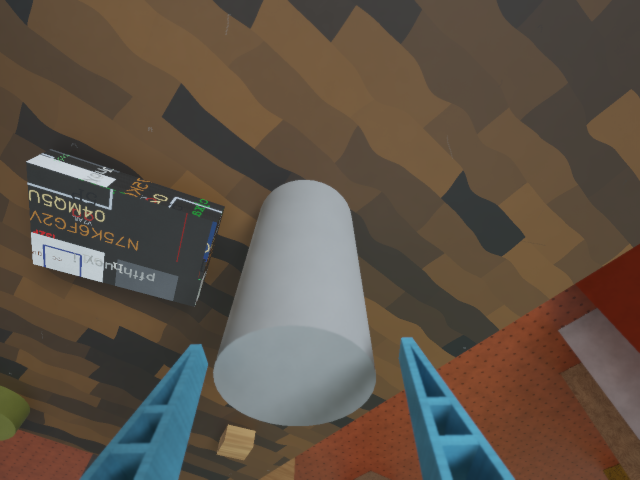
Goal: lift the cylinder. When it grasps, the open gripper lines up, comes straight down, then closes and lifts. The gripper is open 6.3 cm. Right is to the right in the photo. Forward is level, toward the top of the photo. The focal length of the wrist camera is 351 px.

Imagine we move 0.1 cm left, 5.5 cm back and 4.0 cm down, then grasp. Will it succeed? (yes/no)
no
